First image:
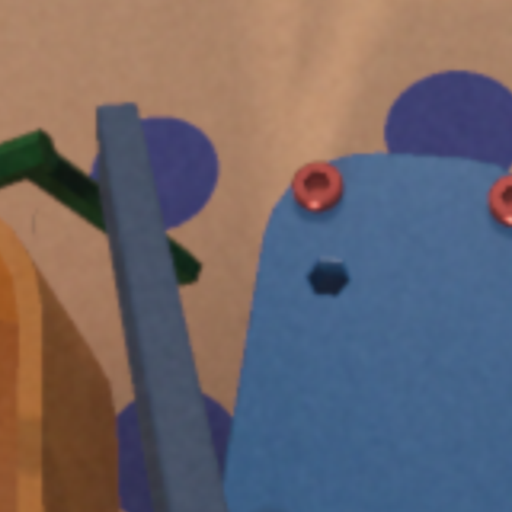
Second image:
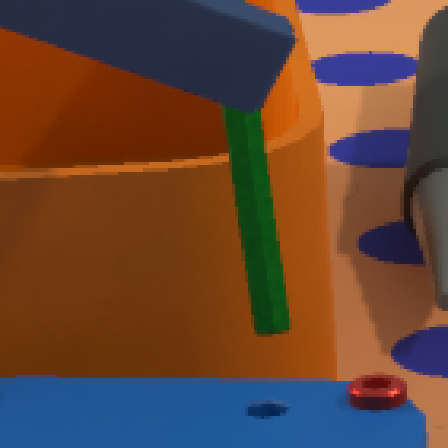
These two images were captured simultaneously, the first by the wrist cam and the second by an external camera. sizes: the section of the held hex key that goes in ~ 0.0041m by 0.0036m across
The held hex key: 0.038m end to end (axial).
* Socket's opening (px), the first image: (328, 276)
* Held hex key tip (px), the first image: (187, 270)
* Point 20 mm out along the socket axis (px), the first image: (307, 195)
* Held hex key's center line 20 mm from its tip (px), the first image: (105, 211)
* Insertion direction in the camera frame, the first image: [0.27, 0.45, 0.85]
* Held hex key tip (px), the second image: (273, 332)
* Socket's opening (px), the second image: (266, 408)
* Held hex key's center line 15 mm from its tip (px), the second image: (251, 185)
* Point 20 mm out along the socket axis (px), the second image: (254, 213)
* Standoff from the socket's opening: 2.0 mm
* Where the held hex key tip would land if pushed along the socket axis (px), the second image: (274, 351)
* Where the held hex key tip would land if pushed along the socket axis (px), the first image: (190, 278)
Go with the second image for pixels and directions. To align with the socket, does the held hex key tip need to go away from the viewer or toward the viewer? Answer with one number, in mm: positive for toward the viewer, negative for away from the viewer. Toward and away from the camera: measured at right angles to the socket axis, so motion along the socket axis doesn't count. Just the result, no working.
+15.3
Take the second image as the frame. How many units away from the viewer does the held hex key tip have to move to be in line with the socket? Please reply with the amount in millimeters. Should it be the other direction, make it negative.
-15.3
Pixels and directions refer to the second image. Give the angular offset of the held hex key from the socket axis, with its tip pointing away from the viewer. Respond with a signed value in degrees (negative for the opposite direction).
-14
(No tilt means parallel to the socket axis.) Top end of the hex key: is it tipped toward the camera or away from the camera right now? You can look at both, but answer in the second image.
away
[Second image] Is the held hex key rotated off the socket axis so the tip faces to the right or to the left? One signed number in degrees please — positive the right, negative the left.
+5
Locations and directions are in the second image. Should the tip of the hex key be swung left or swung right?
It should be swung left.
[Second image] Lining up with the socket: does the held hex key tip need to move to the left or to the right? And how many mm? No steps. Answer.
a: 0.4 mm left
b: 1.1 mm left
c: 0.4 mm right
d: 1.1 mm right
b
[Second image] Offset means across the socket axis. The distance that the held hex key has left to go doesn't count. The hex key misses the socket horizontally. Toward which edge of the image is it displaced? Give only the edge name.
right
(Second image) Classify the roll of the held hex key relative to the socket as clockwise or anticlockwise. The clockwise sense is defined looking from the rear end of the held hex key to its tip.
Anticlockwise
